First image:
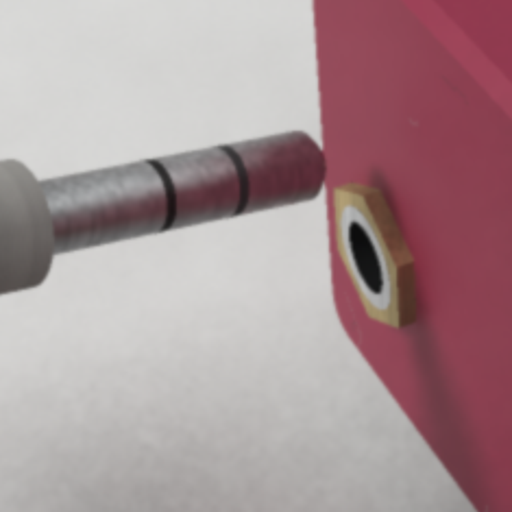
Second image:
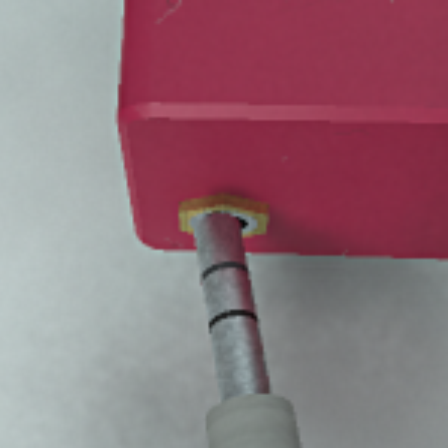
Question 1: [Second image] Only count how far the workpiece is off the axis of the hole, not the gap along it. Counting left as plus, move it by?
-1 mm
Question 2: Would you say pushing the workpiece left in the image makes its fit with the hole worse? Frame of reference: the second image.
Yes
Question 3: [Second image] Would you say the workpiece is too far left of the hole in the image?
Yes
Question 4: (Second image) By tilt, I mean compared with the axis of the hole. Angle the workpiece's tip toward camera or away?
toward
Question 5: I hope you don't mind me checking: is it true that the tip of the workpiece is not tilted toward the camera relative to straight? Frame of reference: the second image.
Yes
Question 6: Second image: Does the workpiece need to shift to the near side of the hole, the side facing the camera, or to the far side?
far
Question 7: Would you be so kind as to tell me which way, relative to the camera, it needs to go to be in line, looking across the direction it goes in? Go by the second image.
Away from the camera
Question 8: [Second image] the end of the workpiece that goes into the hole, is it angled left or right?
left
